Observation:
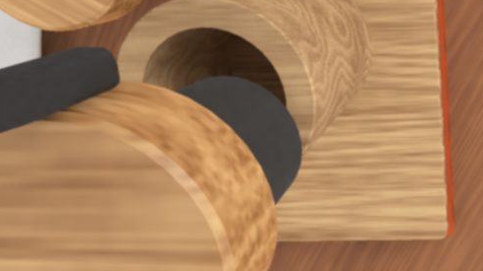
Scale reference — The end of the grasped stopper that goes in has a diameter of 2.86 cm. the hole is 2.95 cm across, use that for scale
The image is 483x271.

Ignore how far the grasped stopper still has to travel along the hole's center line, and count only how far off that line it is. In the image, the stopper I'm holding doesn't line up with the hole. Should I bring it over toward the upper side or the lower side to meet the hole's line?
upper

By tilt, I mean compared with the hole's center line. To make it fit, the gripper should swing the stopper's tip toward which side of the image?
Left

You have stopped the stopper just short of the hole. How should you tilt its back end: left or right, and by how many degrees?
Right, 4°

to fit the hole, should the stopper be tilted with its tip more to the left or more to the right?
left

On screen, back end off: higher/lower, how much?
Lower, 2°

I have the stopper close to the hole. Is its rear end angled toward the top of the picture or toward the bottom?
Bottom

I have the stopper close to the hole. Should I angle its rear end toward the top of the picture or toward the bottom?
Top

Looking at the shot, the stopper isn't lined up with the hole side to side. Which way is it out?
Right

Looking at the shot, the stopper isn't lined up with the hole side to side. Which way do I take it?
Left
